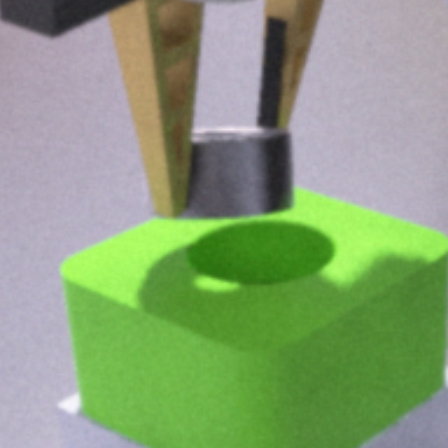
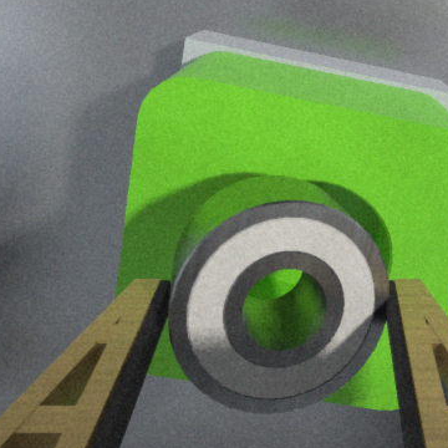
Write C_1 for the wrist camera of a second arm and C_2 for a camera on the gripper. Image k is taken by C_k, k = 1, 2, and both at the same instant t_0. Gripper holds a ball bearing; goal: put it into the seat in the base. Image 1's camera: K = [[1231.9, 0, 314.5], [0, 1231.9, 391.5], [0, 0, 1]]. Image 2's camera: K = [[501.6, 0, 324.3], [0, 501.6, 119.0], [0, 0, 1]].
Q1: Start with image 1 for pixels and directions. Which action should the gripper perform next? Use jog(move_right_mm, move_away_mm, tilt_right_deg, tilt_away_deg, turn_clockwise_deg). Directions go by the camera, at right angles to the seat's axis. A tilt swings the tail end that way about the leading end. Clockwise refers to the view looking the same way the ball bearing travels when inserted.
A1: jog(8.3, 2.5, 0, -15, 0)
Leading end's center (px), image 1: [221, 209]
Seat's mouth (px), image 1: [261, 250]
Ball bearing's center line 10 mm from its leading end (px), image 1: [218, 162]
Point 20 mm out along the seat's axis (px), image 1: [257, 165]
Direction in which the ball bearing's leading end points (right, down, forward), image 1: [0.04, 0.96, 0.28]
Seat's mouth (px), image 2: [307, 259]
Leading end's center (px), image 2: [269, 266]
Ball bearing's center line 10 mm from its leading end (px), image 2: [278, 291]
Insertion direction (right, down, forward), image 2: [-0.03, -0.26, 0.96]
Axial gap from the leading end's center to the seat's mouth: 12 mm
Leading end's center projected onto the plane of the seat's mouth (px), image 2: [273, 234]
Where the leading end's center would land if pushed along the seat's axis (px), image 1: [224, 257]
